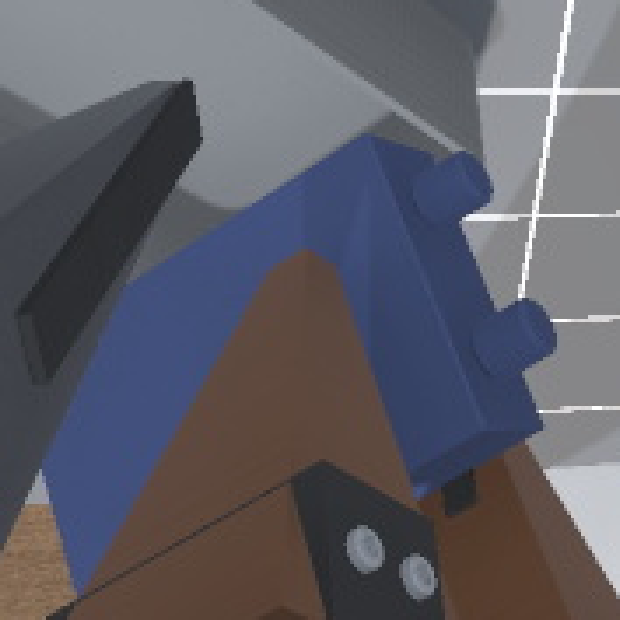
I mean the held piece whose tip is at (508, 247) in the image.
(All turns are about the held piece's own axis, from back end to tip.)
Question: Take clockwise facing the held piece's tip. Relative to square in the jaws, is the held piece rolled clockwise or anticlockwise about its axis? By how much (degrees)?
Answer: anticlockwise, 25°
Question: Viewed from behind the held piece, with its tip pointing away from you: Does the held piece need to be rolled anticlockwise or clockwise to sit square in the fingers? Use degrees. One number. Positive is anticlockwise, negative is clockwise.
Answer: 25
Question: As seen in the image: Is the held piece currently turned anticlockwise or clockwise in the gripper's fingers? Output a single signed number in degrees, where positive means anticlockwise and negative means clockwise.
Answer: 25
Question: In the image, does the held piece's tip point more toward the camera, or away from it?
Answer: toward
